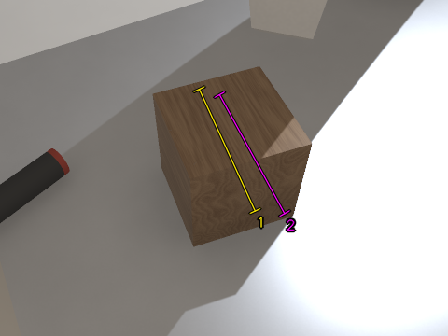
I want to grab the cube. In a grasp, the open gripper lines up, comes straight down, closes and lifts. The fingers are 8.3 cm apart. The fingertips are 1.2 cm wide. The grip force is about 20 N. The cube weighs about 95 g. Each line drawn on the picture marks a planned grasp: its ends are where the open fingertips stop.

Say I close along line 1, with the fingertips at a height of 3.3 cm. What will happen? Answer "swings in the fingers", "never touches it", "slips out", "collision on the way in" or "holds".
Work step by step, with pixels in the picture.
Open fingertips: (199, 89) and (255, 210)
Way in: clear.
The fingers overlap it by 2.2 cm from their tips.
Width at the pads: 5.3 cm
Once gripped, the pads press on it head-on.
Weight: about 95 g
Center of mass: (226, 157), 0.0 cm horizontally from the middle of where it's gripped
The pads can hold that.
Answer: holds
